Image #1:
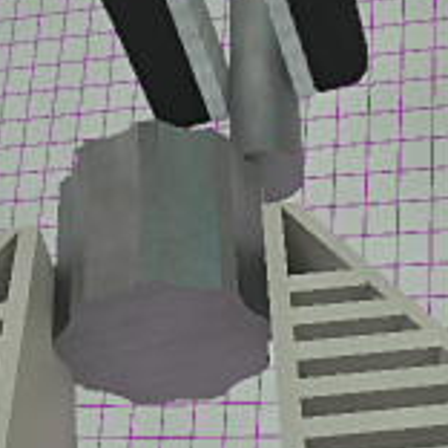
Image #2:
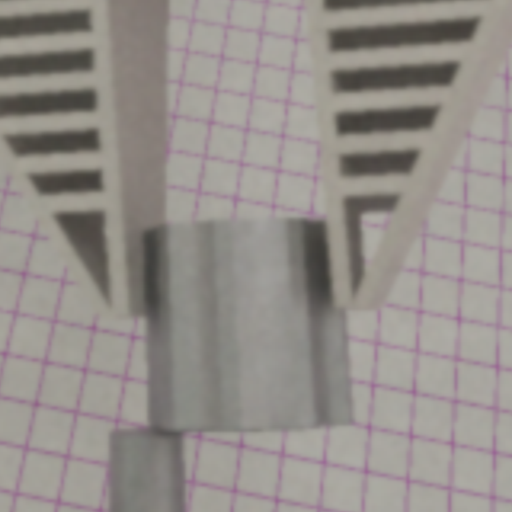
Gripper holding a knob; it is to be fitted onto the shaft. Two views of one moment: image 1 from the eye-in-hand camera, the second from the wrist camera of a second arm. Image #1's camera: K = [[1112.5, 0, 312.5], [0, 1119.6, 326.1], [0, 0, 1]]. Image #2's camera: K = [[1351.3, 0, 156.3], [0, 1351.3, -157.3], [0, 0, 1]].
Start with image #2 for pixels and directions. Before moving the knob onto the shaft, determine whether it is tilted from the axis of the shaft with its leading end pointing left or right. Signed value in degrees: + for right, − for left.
+1.9
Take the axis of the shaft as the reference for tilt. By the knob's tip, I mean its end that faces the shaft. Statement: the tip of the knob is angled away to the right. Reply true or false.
true
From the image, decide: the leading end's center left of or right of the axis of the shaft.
Right
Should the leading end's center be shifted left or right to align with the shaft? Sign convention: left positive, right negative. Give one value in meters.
+0.0120
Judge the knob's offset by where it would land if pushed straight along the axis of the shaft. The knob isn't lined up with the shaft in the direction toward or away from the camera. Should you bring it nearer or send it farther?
Farther
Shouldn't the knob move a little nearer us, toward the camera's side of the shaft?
No
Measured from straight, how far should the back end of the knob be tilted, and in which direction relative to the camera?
3.5°, toward the camera
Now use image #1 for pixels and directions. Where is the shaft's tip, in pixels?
x=267, y=177
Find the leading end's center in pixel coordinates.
x=162, y=191
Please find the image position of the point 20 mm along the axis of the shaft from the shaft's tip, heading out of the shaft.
x=271, y=312
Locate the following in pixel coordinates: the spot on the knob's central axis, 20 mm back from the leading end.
x=165, y=333
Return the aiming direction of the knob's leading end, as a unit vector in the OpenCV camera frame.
[-0.09, -0.82, 0.56]
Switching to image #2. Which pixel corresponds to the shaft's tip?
x=146, y=432
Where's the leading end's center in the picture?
x=252, y=426
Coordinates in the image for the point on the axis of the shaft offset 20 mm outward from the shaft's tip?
x=147, y=250
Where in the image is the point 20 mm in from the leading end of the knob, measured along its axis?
x=242, y=243
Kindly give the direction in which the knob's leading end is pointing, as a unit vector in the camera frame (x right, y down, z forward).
[0.03, 0.94, -0.35]
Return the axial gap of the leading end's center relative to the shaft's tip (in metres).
0.0009 m
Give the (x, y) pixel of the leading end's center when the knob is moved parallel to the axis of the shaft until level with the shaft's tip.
x=252, y=434
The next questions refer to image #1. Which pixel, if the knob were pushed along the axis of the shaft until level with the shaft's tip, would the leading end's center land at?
x=163, y=185
